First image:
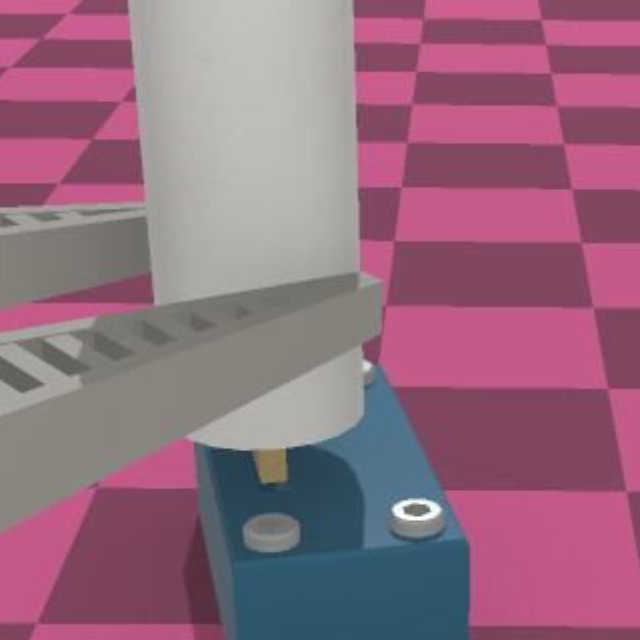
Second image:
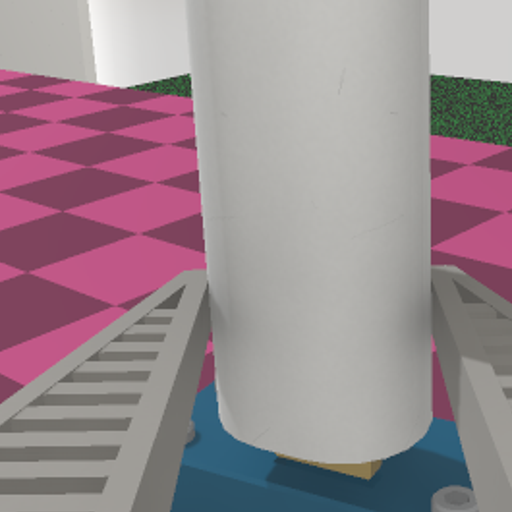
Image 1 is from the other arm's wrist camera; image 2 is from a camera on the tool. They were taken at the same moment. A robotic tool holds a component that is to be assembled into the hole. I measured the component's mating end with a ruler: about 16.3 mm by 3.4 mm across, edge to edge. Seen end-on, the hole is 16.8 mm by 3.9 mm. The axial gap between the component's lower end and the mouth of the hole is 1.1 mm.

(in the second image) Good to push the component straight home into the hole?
Yes. It's lined up and straight, so guide it straight in.

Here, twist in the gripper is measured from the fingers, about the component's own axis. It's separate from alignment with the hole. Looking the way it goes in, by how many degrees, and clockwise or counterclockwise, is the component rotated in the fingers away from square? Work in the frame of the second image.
It's rotated 29° clockwise away from square.

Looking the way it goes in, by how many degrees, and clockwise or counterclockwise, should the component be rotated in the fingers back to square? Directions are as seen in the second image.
It should be rotated 29° counterclockwise back to square.

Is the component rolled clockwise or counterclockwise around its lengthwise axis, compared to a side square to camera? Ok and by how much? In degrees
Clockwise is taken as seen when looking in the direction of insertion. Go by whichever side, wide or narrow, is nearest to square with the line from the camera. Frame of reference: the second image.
Clockwise, 29°
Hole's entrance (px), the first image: (266, 464)
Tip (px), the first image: (266, 457)
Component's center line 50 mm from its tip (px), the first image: (244, 76)
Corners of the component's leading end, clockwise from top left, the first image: (247, 434), (270, 432), (286, 481), (261, 483)
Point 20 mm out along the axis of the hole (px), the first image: (258, 322)
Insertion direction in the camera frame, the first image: [-0.01, 0.88, 0.47]
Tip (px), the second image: (326, 462)
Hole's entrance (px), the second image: (327, 468)
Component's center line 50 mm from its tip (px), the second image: (311, 134)
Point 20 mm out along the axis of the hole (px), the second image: (321, 346)
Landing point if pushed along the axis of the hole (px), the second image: (327, 468)
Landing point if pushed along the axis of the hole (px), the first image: (266, 464)

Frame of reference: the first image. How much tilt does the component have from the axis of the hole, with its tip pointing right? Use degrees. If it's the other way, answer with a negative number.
0
